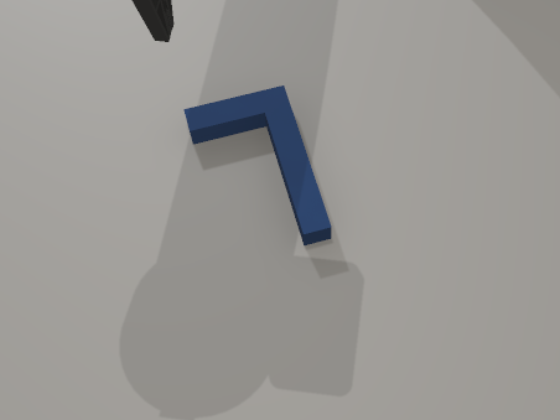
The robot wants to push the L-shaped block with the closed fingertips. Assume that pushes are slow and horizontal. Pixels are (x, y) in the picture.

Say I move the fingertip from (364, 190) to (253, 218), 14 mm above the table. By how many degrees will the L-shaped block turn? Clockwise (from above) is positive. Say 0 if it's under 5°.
34

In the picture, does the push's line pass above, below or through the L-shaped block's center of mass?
Below it

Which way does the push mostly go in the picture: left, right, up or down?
left
